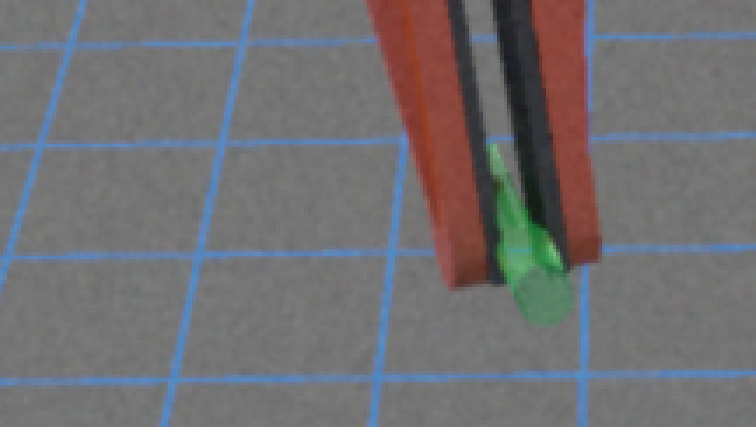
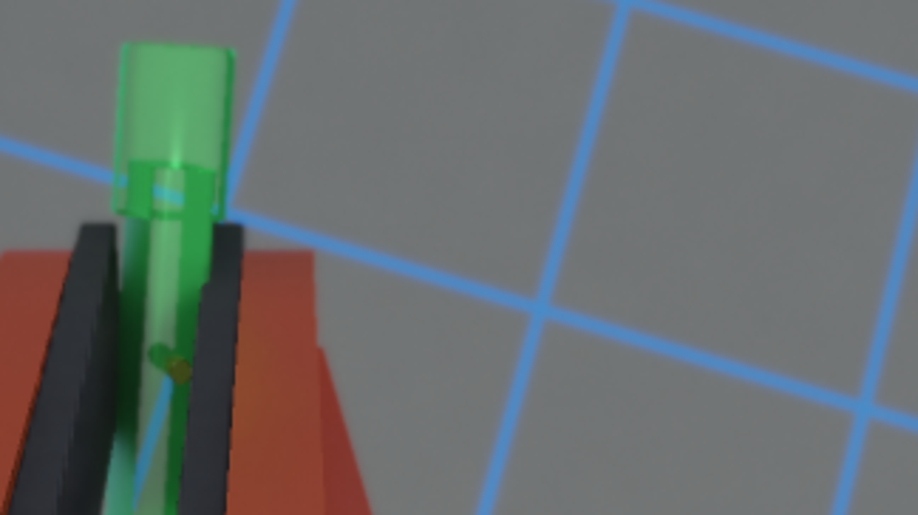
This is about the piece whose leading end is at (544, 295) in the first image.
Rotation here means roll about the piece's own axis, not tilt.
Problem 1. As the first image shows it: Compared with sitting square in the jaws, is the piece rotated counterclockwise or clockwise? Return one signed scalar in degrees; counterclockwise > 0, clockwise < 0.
14
